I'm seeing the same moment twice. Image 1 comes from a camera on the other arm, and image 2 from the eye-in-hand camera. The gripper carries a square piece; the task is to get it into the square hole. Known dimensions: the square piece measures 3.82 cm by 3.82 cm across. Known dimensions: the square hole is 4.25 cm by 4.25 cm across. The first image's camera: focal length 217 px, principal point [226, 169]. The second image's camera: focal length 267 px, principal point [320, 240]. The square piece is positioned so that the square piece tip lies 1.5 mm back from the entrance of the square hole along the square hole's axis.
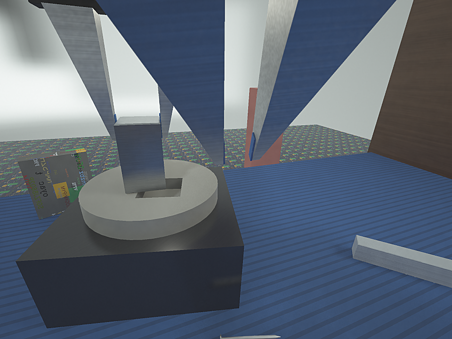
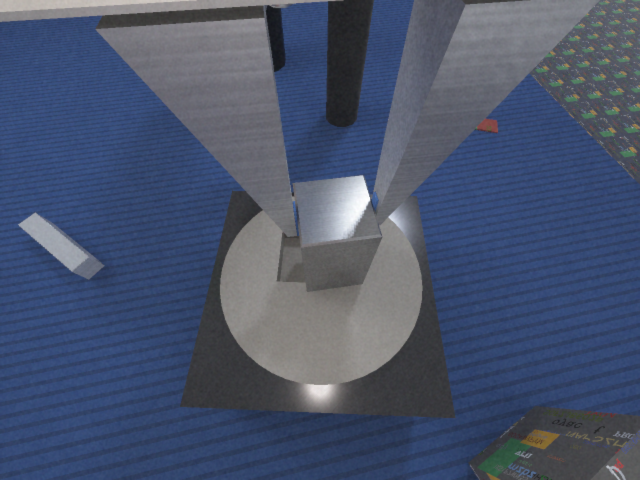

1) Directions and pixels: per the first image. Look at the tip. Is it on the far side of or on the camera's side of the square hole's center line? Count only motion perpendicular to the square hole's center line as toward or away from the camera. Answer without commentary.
Far side

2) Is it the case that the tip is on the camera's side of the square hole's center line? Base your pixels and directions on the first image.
No

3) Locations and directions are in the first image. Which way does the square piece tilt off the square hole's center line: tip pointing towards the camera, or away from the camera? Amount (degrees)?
0.0 degrees

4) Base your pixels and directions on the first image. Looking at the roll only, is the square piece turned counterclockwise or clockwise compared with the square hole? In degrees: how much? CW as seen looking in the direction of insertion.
10.4 degrees counterclockwise

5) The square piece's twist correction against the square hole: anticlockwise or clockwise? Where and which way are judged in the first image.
The twist correction is clockwise.
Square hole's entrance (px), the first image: [161, 187]
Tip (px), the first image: [146, 183]
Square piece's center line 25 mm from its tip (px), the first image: [143, 161]
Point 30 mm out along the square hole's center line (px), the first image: [158, 160]
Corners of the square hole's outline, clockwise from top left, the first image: [144, 178], [182, 177], [180, 196], [135, 198]
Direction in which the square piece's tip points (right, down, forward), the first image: [-0.03, 0.92, 0.39]
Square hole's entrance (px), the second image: [308, 254]
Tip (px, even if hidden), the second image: [330, 263]
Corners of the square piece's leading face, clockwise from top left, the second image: [302, 244], [350, 237], [360, 283], [308, 290]
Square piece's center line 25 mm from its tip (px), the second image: [331, 247]
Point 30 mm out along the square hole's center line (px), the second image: [307, 234]
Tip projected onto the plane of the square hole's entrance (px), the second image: [330, 263]
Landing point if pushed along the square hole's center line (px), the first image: [146, 184]
